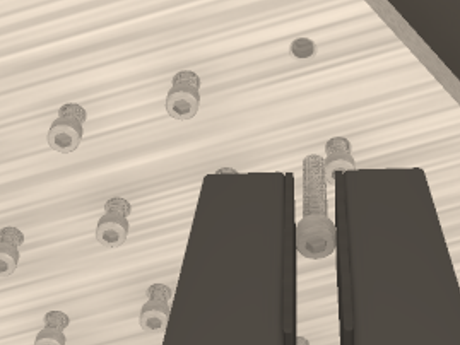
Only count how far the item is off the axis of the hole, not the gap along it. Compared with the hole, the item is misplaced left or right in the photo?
Right

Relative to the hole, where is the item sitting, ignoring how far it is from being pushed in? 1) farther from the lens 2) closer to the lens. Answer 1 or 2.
1

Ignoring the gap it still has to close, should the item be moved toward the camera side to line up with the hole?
Yes
